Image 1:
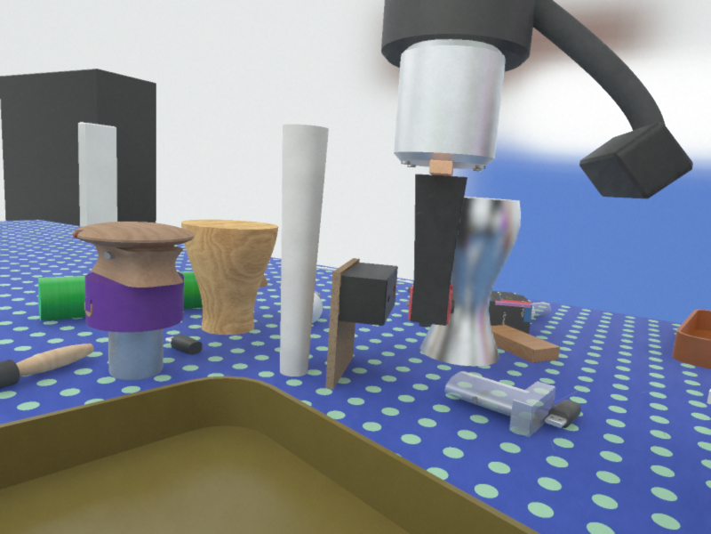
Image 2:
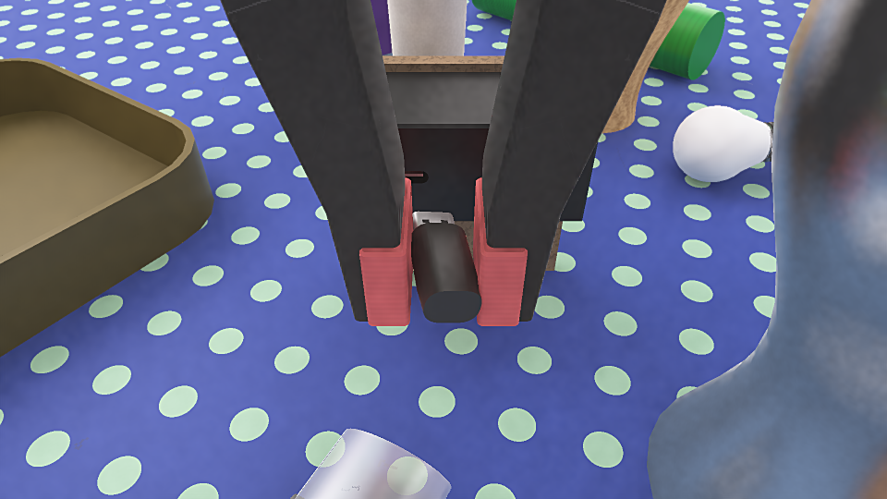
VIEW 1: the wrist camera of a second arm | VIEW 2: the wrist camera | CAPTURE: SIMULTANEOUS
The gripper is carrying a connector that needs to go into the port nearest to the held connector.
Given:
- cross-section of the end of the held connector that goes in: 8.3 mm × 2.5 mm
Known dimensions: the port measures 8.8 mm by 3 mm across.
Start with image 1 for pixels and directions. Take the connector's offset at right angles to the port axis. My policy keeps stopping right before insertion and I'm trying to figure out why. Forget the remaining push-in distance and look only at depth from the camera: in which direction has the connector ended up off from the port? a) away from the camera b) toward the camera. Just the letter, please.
a
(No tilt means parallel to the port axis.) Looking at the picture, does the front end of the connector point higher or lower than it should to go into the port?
lower
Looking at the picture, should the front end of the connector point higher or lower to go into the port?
higher
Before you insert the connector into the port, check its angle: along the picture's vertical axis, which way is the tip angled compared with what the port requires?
Down
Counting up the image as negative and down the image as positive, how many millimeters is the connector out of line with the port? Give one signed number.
+1.6 mm
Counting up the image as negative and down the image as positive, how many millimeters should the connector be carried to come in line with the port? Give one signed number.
-1.6 mm
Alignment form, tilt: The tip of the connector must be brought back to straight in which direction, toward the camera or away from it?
The tip must be brought back 9° away from the camera.
